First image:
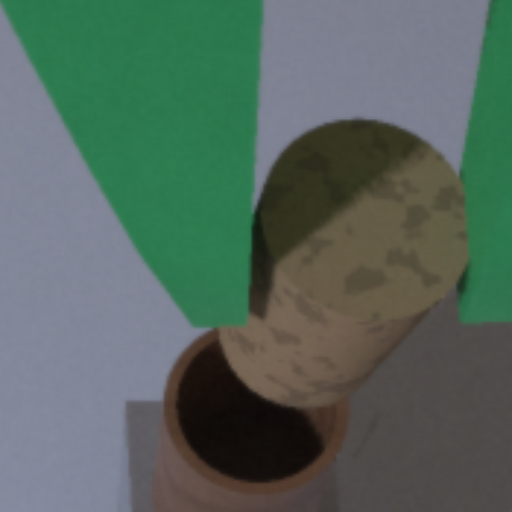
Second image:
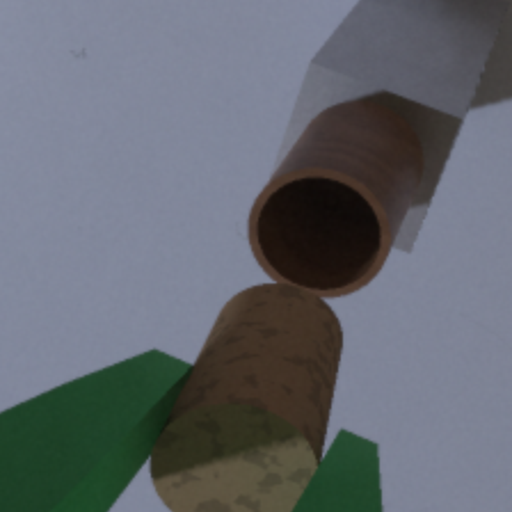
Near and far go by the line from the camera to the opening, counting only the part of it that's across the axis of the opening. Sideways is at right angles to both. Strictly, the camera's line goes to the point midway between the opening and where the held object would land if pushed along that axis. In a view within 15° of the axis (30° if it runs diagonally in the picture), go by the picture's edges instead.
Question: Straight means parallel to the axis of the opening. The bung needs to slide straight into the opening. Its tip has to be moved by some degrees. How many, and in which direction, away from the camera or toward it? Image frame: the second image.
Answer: 3.1 degrees, away from the camera.

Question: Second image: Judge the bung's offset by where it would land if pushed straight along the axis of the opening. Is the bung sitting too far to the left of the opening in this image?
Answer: No

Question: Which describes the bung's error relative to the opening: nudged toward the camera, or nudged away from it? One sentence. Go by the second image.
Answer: It's nudged away from the camera.

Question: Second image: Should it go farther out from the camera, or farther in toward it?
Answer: Farther in toward the camera, 2 mm.

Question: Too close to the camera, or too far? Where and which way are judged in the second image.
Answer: Too far.

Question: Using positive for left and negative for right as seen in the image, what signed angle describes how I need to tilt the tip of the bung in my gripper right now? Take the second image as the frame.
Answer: -5.5°
